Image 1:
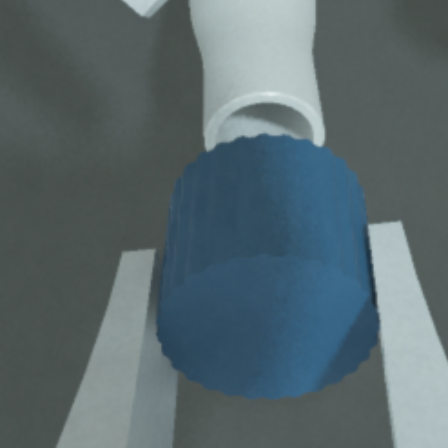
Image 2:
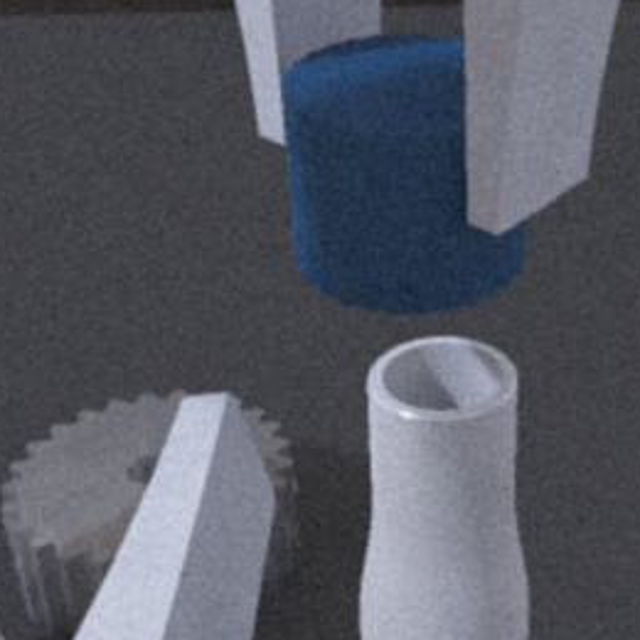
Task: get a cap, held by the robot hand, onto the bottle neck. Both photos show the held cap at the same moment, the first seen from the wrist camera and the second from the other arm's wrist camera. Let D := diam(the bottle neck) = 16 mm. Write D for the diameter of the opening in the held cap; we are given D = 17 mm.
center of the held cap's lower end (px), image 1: (268, 209)
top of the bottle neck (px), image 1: (265, 140)
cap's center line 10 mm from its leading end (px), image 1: (268, 272)
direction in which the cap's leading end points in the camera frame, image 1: [-0.06, -0.63, 0.77]
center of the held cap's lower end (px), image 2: (412, 249)
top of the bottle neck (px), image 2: (443, 375)
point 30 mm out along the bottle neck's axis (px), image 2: (440, 117)
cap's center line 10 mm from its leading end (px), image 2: (411, 160)
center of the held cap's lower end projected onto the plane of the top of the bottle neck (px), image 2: (415, 393)
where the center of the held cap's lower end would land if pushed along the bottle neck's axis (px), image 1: (260, 115)
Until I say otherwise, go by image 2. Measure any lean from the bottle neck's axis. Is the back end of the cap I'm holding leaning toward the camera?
Yes.
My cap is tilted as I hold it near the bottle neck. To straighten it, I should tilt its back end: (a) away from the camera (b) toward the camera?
a
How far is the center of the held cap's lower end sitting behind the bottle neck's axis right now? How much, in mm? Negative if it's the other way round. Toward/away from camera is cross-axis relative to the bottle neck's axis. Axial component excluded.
-3.4
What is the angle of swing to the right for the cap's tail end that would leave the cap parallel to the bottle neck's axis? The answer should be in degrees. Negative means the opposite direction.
-0.2
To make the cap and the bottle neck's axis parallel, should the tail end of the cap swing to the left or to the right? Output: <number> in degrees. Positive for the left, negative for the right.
+0.2
